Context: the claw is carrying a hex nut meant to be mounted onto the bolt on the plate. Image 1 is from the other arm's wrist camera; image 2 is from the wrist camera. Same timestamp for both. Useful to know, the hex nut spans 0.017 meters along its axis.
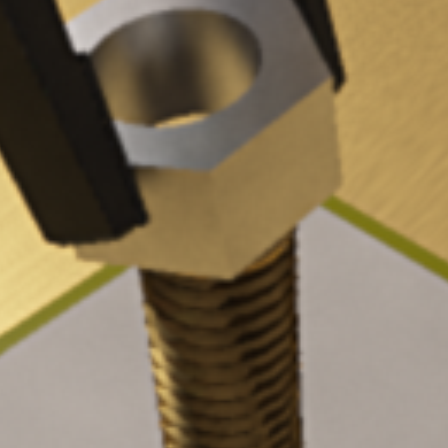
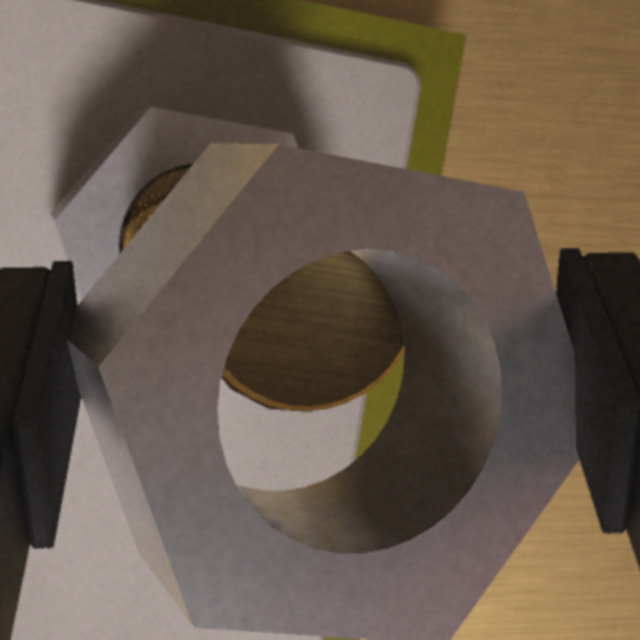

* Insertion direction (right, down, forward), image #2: [-0.21, -0.02, 0.98]
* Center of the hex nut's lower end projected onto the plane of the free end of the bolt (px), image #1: (194, 188)
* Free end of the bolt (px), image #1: (214, 215)
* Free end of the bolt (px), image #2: (310, 296)
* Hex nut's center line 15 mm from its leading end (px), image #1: (173, 78)
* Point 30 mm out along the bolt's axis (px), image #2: (424, 349)
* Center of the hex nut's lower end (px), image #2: (284, 361)
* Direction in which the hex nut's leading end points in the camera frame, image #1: [0.14, 0.73, 0.67]

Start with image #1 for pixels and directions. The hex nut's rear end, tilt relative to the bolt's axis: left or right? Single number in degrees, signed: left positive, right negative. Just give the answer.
+5

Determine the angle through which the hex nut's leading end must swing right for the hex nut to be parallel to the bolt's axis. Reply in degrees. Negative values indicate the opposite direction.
-5
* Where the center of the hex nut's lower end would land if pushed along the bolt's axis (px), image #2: (278, 356)

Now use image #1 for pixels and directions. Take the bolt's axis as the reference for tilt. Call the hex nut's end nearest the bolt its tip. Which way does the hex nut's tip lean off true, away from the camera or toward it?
Away

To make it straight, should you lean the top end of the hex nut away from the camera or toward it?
away
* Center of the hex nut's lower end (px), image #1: (193, 172)

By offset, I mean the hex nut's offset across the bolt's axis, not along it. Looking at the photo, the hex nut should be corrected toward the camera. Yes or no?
Yes

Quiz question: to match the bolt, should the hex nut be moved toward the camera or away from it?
Toward it
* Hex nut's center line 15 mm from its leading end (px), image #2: (354, 396)
